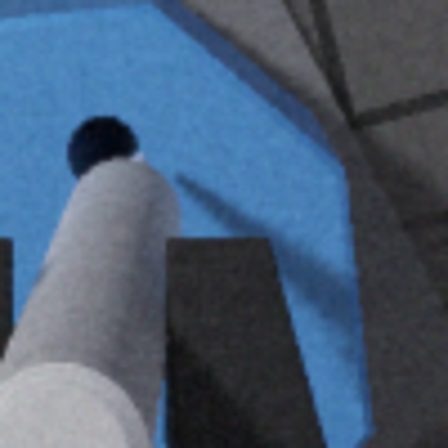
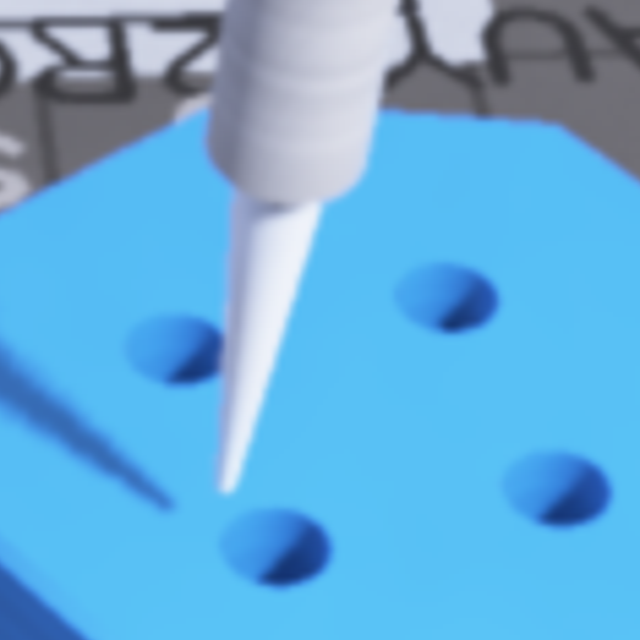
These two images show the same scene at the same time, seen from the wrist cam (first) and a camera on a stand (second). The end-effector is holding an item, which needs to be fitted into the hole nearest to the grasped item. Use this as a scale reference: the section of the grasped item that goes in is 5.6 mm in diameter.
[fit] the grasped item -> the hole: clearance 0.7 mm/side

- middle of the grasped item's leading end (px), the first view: (140,159)
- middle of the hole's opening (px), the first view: (103,153)
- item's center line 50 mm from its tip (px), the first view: (107,282)
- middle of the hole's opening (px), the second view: (275,546)
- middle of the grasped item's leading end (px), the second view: (224,485)
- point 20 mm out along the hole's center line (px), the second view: (298,308)
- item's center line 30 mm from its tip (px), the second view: (289,123)
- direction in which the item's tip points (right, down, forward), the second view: [-0.11, 0.69, 0.72]
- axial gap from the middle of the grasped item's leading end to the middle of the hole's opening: 5.2 mm
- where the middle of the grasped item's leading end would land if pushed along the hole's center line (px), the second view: (220,544)
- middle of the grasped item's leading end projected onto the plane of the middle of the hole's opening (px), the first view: (138,147)
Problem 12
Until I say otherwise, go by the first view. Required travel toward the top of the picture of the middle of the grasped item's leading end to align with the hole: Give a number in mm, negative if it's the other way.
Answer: -0.5
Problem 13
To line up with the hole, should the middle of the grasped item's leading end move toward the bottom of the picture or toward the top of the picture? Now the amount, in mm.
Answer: down, 0.5 mm
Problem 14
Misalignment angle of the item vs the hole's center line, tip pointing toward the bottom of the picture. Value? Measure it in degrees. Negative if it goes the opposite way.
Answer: 2
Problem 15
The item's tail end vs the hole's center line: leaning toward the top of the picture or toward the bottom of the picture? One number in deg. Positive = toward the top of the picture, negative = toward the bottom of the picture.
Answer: 2
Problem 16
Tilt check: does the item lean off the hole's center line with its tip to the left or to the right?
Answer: right
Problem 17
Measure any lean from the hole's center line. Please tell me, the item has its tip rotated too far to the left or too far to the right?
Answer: Too far to the right.
